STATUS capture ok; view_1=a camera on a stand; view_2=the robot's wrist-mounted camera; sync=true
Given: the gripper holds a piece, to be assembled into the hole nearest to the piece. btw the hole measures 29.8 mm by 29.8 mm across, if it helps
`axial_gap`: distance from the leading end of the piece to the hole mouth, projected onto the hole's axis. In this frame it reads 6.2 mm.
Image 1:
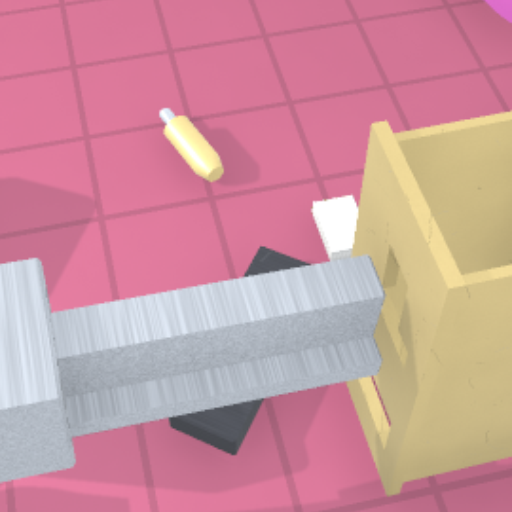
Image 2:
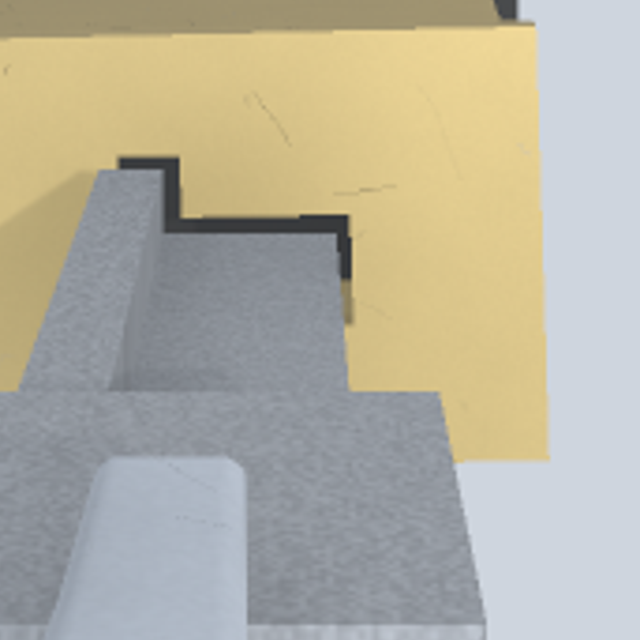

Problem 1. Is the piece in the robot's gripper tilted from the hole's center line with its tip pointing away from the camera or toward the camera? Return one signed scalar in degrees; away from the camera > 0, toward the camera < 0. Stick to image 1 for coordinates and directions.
2

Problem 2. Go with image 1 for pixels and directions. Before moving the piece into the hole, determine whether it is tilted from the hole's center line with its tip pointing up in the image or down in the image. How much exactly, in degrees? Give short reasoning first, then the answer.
Tip at (370, 303)
50 mm back along its center line: (196, 336)
If it were straight, that would be at (196, 340)
The difference has a component of 3.4 px up in the image
At about 3.69 px/mm, that's 3.4 / 3.69 = 0.9 mm
Its rear end leans asin(0.9 / 50) = 1° that way, so its tip points down in the image
Answer: down, 1°

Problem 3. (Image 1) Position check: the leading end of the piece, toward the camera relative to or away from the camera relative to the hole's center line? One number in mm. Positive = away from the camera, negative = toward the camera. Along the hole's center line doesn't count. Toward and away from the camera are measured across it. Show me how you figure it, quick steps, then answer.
Image 1: tip at (370, 303), hole at (392, 295)
Image 2: tip at (217, 286), hole at (235, 272)
Let g be the gap along the axis, d the offset away from image 1's camera, and s the offset downward in image 1
s ≈ 0.8 mm
In image 1 it looks 6.4 mm out along the axis: 0.96 g + 0.28 d = 6.4
In image 2 it looks -1.7 mm across the axis (right is positive): -0.96 d - 0.29 s = -1.7
Solving: g = 6.2 mm, d = 1.5 mm
Answer: 1.5
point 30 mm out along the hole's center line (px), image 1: (289, 317)
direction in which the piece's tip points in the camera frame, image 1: [0.97, -0.16, 0.16]
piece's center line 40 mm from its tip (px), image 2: (203, 412)
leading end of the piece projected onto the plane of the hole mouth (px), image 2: (221, 271)
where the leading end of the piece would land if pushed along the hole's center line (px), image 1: (391, 298)

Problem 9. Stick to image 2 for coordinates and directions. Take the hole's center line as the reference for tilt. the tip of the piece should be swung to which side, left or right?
right
